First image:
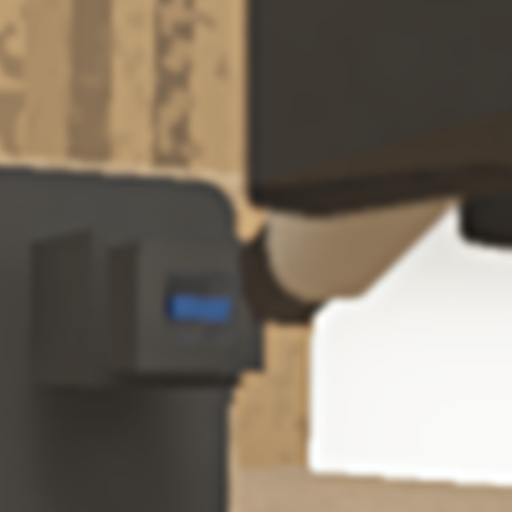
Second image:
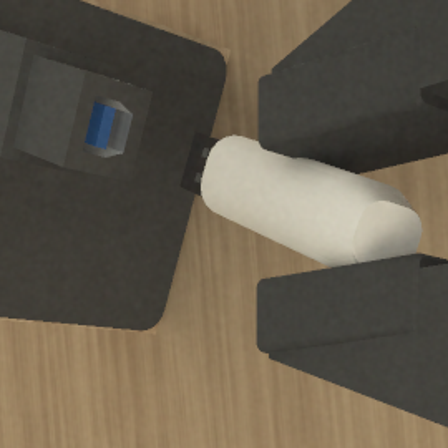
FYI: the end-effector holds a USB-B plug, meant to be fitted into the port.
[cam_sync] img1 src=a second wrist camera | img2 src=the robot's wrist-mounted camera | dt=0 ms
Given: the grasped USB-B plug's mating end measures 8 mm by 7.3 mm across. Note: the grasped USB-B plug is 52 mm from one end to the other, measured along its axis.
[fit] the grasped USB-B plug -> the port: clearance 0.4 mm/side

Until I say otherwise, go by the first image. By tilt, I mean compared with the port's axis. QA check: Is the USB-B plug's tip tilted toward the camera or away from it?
The tip is tilted 3° toward the camera.
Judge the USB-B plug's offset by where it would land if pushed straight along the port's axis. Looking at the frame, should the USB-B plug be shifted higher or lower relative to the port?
Lower
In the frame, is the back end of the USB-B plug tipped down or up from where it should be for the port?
up
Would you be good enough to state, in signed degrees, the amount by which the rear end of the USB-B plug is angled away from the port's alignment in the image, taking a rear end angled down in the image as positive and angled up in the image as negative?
-21°
